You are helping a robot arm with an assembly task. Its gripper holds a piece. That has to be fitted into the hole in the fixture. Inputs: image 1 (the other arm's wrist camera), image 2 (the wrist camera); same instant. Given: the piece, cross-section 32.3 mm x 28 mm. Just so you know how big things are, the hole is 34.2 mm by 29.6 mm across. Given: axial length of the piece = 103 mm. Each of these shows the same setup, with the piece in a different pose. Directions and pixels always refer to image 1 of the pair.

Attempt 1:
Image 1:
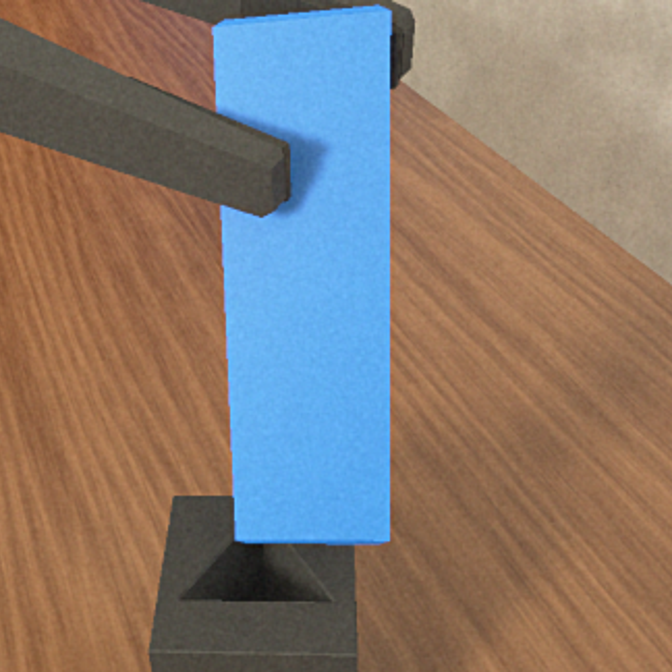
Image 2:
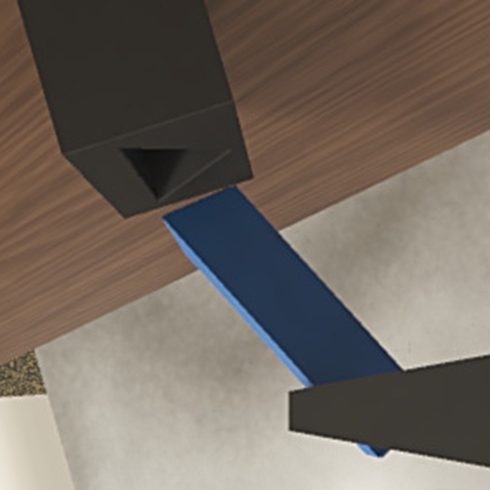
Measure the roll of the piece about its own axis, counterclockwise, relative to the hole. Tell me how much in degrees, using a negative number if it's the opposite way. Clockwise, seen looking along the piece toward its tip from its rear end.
-3

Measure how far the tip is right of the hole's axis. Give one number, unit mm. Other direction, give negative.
13

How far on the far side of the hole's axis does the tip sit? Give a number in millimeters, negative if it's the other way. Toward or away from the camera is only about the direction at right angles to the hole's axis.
0
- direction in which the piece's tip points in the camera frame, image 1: [0.06, 0.95, 0.29]

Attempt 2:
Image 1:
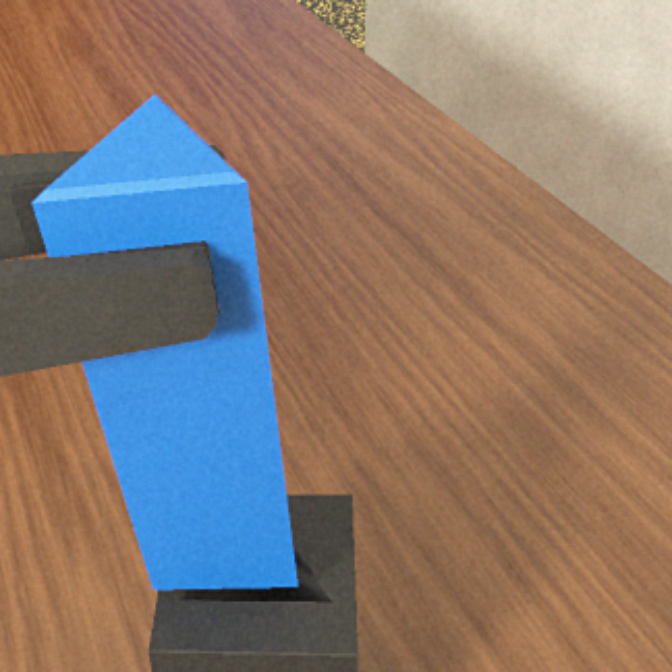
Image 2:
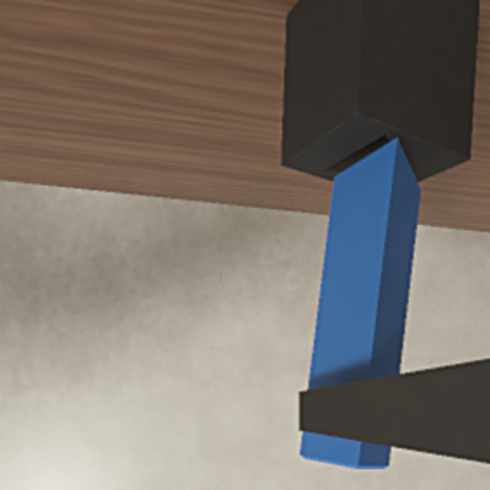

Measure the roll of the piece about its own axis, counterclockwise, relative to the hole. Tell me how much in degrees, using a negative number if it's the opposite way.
0

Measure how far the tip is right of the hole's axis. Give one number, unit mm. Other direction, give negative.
-6

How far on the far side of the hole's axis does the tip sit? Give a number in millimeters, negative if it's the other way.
0
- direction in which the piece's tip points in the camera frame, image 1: [0.17, 0.64, 0.75]

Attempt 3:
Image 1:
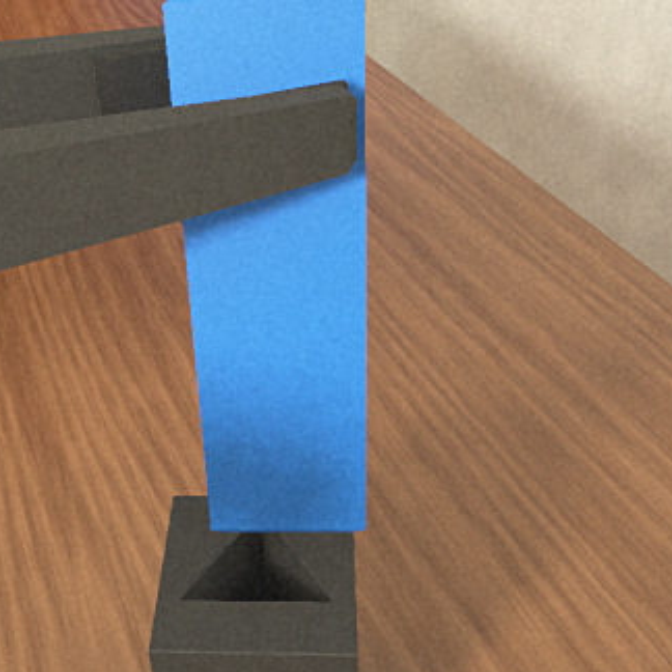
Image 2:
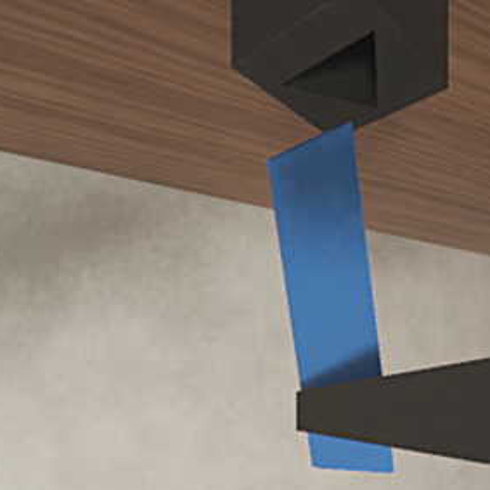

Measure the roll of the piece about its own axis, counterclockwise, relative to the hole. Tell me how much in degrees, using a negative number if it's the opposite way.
-1

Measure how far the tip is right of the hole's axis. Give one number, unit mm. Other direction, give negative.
8
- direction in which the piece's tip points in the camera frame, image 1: [0.10, 0.86, 0.50]
